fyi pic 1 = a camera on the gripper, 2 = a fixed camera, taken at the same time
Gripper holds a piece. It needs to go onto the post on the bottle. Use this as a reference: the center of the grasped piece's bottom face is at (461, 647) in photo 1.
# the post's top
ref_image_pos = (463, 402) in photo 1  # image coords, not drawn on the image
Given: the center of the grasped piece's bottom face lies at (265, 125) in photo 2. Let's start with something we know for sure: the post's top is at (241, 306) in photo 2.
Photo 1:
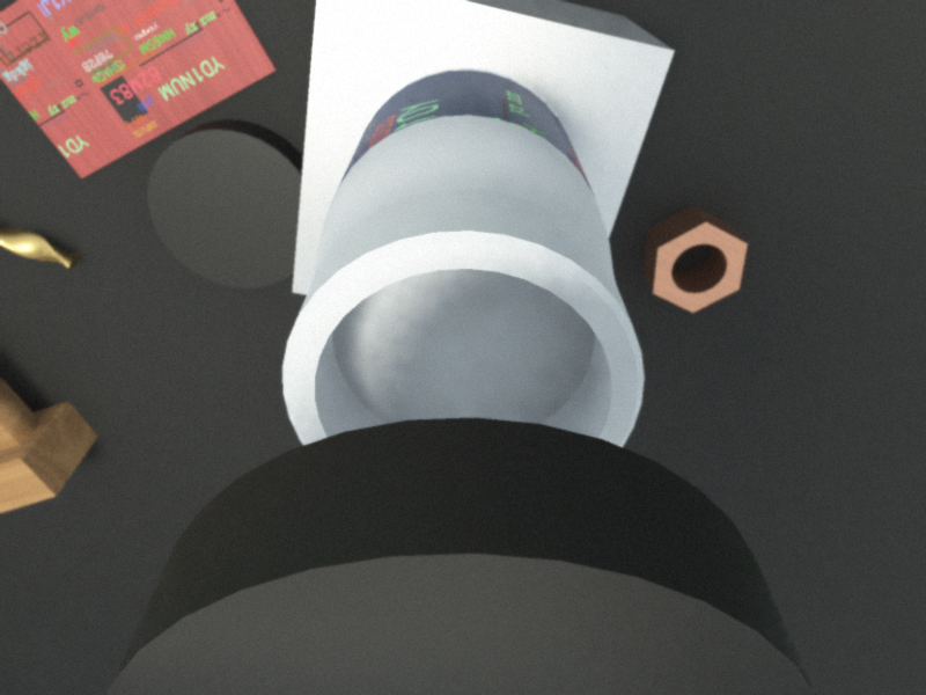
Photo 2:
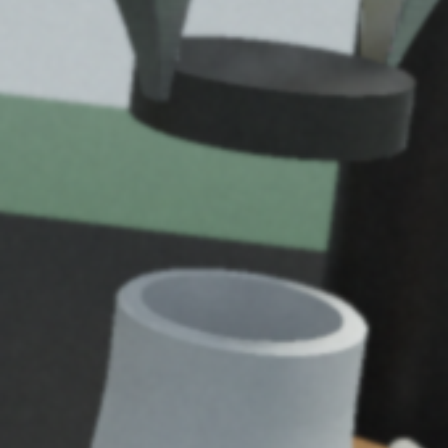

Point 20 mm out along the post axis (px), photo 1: (462, 497)
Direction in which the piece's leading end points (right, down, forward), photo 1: [0.00, -0.54, 0.84]
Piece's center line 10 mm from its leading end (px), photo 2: (272, 80)
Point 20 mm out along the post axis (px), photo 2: (253, 219)
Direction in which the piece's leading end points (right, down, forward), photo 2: [-0.11, 0.97, 0.24]
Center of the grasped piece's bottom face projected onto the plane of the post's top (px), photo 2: (241, 306)
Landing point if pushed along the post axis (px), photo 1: (463, 402)

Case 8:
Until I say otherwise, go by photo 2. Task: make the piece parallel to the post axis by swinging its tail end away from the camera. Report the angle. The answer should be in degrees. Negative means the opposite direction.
0

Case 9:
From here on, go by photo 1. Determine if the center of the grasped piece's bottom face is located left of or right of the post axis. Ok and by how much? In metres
0.000 m
